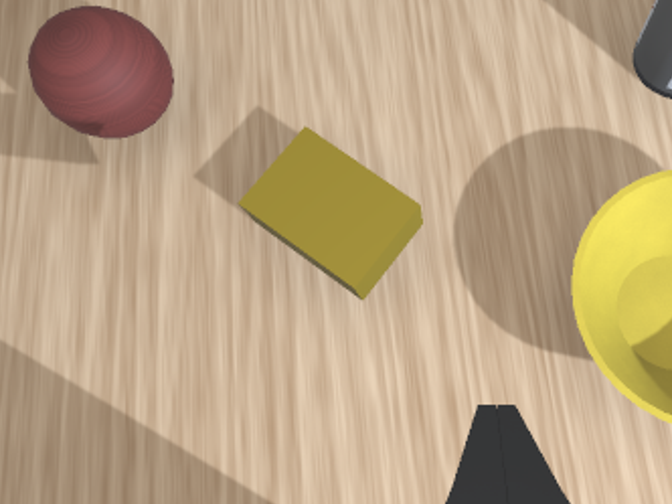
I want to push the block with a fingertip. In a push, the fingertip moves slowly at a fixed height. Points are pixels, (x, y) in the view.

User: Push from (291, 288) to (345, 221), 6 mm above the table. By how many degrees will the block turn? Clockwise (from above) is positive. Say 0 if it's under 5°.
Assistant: -19
